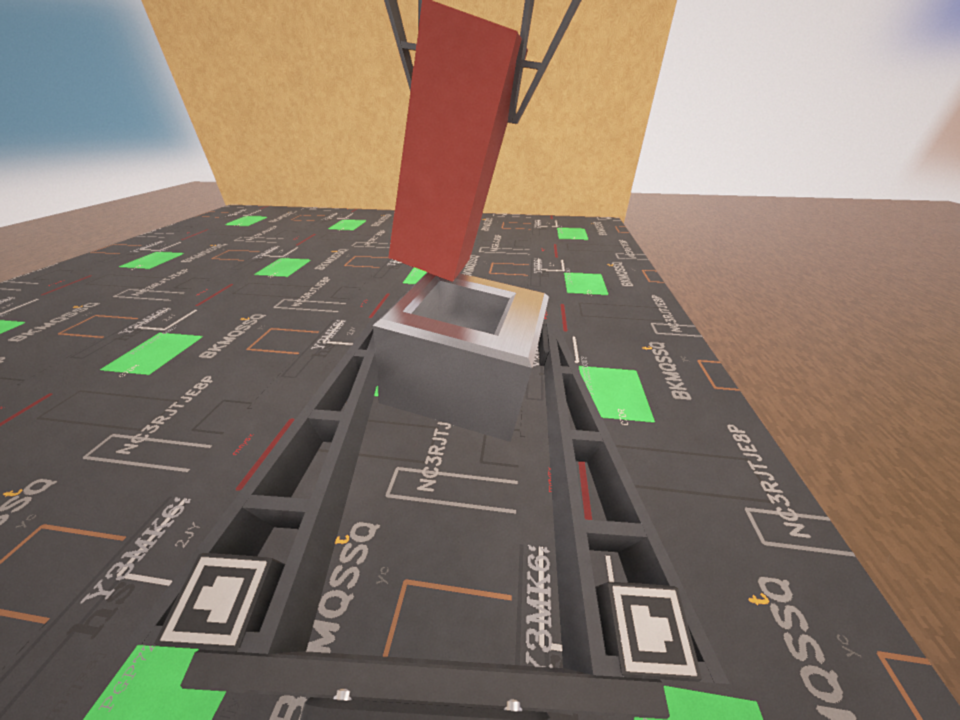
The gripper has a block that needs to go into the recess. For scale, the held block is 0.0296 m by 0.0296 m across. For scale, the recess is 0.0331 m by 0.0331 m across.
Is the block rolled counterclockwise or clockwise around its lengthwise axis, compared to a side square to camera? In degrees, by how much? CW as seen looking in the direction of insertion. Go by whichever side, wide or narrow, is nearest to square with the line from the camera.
15 deg clockwise

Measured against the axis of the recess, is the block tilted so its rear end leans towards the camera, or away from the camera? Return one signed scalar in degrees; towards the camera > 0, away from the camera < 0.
0

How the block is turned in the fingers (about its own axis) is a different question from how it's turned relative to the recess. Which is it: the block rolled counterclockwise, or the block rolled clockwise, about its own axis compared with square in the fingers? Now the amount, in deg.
2 deg counterclockwise

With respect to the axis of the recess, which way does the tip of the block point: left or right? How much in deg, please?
9 deg left

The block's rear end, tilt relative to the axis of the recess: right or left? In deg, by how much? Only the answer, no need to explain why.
9 deg right

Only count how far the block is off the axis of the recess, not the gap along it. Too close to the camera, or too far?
Too far.

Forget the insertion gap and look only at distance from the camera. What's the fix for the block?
Move it toward the camera.
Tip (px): (431, 259)
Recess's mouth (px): (464, 301)
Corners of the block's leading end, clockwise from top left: (388, 258), (413, 239), (469, 260), (452, 282)
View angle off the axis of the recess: 61 deg
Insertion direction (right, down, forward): [-0.13, 0.78, 0.61]
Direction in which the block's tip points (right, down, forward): [-0.28, 0.76, 0.59]
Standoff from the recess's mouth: 4.1 mm
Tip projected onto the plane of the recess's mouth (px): (431, 267)
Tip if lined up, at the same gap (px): (465, 292)
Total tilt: 9 deg
